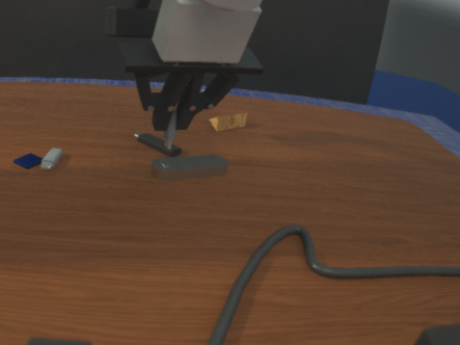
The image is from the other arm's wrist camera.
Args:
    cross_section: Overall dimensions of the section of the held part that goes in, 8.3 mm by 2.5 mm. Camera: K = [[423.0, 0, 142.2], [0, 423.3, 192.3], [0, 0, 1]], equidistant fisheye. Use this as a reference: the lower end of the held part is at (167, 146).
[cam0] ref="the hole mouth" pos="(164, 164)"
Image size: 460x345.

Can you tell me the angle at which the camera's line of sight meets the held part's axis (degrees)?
66°
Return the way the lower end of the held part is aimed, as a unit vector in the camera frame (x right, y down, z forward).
[-0.08, 0.86, 0.50]
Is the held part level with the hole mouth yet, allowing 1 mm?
no
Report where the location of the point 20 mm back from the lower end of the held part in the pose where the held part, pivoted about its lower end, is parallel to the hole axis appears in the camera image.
(170, 123)
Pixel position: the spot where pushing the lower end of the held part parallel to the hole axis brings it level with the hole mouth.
(166, 159)
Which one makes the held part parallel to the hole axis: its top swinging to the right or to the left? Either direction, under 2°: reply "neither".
neither
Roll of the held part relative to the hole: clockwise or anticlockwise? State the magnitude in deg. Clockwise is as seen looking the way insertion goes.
Can't tell exactly from this view: probably between 23° clockwise and 23° anticlockwise. I'd look again from closer, or from another side.
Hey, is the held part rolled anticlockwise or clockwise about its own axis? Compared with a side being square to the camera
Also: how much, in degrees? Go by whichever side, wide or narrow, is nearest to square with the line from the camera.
Hard to tell from this view: probably between 4° clockwise and 42° anticlockwise. I'd look again from closer, or from another side.
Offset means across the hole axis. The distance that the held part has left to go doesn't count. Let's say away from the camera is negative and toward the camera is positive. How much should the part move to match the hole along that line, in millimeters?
+9.6 mm
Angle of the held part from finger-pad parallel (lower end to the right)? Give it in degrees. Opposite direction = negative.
0
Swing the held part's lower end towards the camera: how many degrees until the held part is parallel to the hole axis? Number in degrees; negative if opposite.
0
